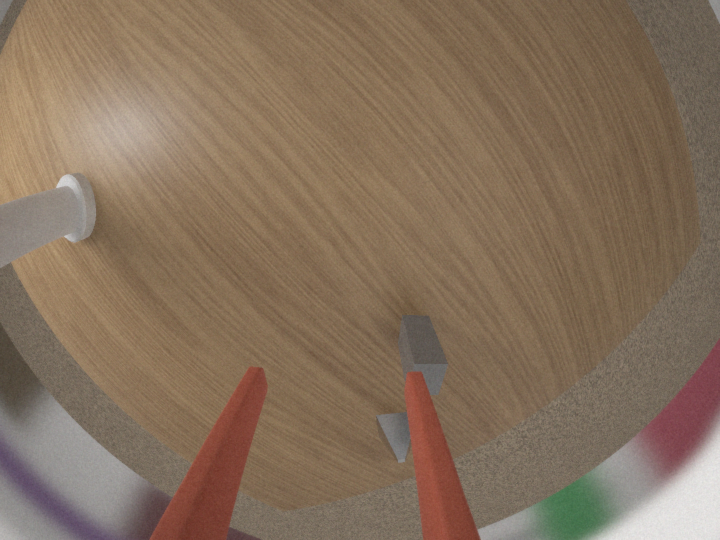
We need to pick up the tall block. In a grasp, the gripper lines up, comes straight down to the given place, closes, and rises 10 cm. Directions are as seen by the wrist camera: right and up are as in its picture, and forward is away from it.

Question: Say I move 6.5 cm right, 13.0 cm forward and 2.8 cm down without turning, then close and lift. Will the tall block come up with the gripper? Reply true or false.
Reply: true

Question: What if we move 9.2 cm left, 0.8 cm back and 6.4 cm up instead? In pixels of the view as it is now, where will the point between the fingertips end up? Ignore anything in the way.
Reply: (135, 229)

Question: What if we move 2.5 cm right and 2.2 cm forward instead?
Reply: (390, 364)
